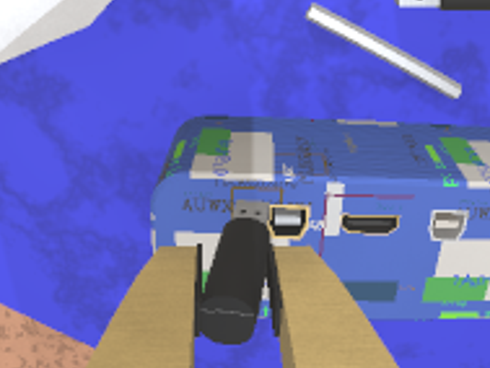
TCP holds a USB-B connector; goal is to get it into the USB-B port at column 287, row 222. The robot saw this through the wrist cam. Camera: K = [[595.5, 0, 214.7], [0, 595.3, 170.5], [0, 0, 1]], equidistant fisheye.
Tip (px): (253, 213)
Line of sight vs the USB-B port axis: 30°
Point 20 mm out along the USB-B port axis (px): (290, 267)
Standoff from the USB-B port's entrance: 2.3 mm
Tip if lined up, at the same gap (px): (288, 226)
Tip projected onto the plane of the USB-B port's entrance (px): (253, 208)
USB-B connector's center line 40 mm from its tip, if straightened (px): (247, 318)

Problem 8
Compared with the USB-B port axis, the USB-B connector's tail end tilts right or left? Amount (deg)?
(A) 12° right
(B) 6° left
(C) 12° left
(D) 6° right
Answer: B

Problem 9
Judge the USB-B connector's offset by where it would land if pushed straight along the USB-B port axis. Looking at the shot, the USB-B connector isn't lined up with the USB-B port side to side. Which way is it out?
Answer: Left

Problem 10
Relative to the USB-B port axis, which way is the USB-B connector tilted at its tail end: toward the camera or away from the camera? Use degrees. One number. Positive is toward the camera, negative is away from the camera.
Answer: -1

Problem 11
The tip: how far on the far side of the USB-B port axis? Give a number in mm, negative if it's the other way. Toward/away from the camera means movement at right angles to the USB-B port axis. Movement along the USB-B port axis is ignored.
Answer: -3.8

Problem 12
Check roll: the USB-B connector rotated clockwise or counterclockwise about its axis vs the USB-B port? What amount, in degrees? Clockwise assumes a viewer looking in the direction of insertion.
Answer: 0°

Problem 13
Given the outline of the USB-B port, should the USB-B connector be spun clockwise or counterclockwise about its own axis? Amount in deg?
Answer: 0°
